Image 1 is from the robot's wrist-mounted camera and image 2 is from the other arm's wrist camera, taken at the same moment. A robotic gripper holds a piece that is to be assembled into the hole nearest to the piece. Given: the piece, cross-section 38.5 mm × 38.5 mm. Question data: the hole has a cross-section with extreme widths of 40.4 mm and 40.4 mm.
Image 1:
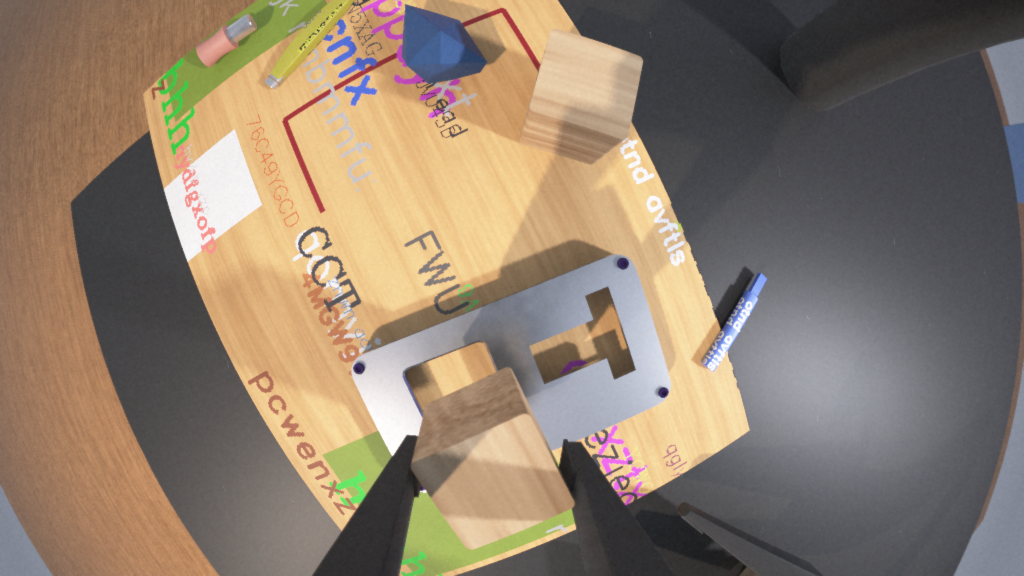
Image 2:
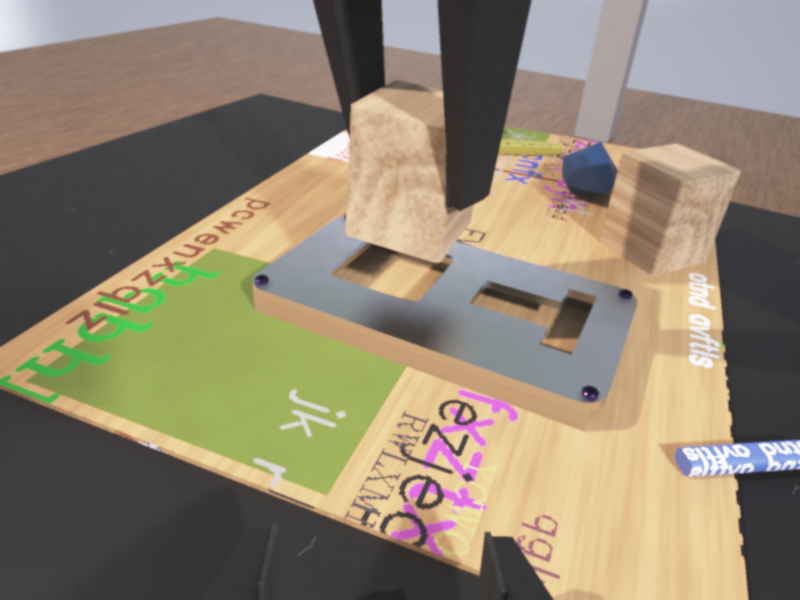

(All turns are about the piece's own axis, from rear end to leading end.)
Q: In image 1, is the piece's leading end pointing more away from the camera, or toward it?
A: away

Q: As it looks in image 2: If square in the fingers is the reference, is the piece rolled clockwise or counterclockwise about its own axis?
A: counterclockwise
